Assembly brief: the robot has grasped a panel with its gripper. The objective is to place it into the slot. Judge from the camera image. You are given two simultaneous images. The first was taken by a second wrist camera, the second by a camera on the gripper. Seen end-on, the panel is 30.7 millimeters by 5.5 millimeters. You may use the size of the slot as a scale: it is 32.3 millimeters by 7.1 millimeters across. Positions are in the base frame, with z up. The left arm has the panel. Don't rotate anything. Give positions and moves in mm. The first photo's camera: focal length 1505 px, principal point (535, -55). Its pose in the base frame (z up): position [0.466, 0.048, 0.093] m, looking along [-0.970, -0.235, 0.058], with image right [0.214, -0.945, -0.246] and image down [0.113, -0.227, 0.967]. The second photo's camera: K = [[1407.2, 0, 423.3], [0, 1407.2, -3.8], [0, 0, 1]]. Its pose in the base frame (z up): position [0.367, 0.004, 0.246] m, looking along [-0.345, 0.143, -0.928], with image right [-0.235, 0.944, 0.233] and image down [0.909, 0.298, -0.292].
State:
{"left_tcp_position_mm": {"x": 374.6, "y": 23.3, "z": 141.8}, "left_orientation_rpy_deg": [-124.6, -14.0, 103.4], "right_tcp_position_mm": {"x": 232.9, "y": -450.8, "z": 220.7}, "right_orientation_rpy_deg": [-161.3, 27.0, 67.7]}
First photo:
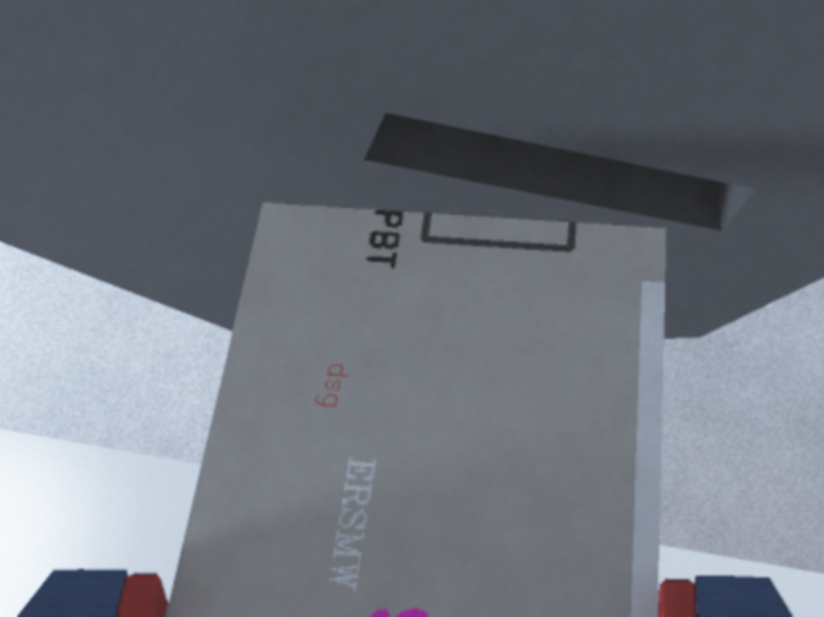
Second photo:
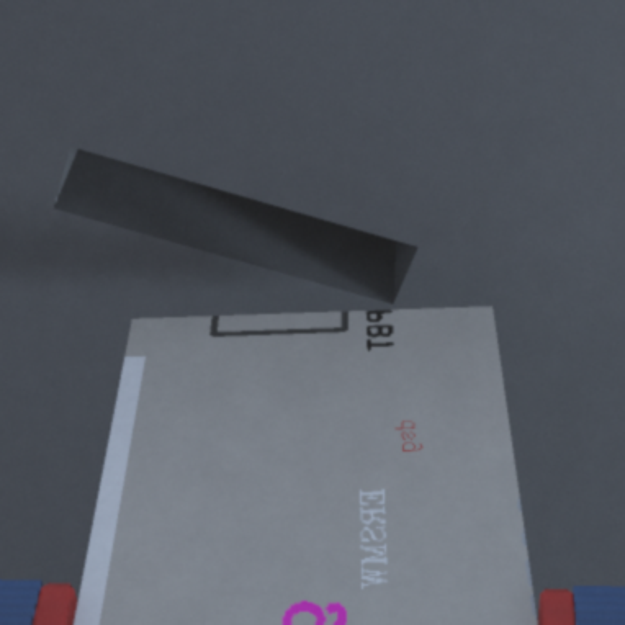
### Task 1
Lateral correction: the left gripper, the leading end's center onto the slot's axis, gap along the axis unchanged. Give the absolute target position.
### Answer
{"x": 373.1, "y": 14.5, "z": 143.4}
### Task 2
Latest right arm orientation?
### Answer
[-161.3, 27.0, 67.7]
